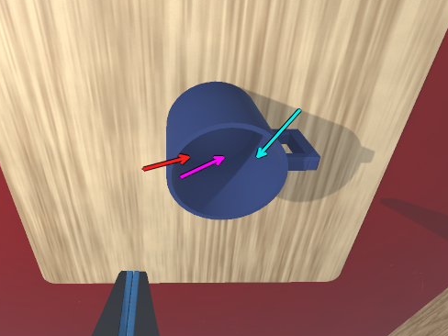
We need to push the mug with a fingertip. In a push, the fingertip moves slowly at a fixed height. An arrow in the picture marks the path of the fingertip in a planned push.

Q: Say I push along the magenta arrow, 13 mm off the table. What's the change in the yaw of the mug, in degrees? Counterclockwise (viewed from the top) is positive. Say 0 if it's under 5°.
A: 28
